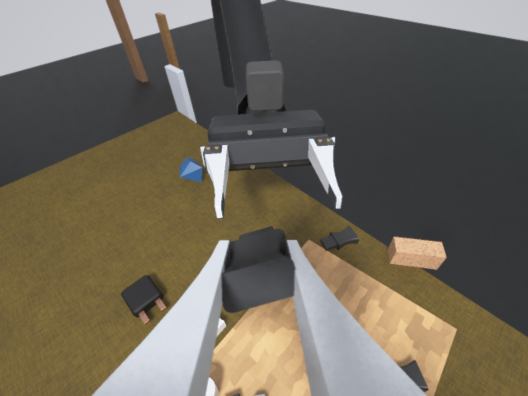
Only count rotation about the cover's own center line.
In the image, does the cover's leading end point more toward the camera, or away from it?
Away
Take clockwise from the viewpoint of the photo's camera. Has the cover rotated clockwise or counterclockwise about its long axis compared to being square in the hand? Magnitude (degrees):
Counterclockwise, 16°
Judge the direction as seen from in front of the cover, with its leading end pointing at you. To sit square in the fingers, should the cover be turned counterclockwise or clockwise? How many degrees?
Counterclockwise, 16°
